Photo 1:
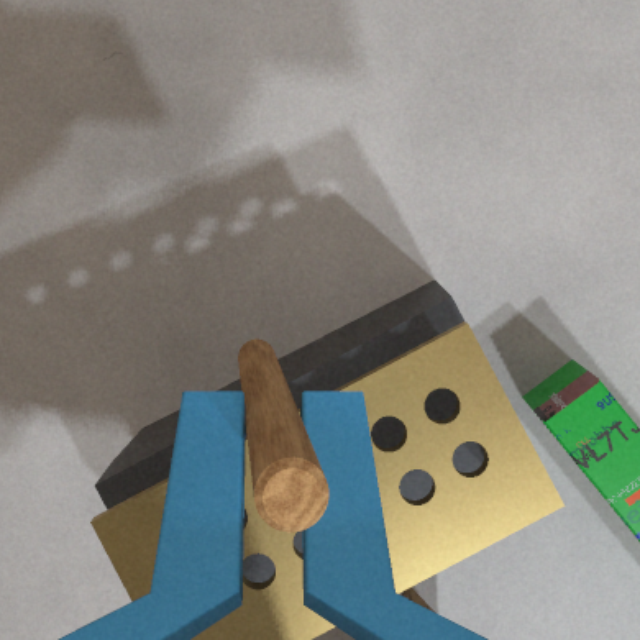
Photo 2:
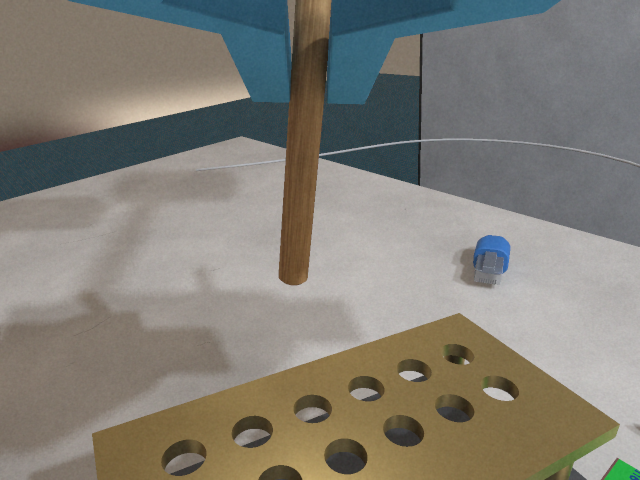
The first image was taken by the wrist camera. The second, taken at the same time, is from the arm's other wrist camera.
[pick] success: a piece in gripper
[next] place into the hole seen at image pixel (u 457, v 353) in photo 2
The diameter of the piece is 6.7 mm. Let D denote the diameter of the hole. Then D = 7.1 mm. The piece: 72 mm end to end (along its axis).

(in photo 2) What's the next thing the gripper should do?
Swing the piece's rear end 4° left, pivoting on its tip. Move the piece 37.3 mm right and 5.8 mm to the near side. Then push it straight in.
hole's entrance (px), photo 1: [442, 406]
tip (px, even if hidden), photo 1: [256, 356]
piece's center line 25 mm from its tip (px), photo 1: [263, 385]
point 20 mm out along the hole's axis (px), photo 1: [467, 431]
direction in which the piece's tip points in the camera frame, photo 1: [-0.06, -0.01, 1.00]
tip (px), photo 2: [292, 279]
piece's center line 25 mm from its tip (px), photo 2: [300, 174]
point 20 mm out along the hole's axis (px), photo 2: [470, 272]
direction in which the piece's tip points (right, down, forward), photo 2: [-0.09, 0.91, 0.41]
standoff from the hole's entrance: 11.4 mm
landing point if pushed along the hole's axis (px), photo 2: [293, 321]
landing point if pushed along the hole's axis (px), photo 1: [258, 347]
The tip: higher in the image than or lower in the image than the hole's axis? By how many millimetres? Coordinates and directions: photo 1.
higher, 11.3 mm
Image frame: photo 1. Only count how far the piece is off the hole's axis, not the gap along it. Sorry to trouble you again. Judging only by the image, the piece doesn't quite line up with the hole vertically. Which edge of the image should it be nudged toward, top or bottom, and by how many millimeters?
Bottom, 11.3 mm
